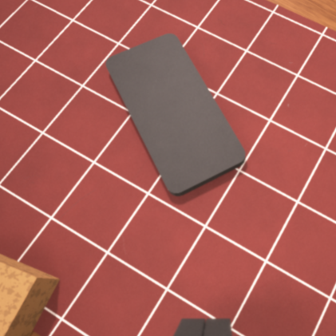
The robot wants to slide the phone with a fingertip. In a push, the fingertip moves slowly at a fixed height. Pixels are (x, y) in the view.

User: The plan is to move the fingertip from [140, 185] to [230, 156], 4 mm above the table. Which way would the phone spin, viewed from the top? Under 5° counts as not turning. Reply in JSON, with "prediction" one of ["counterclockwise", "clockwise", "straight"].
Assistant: {"prediction": "counterclockwise"}

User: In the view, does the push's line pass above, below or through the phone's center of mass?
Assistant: Below it

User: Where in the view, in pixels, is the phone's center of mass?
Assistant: [173, 109]
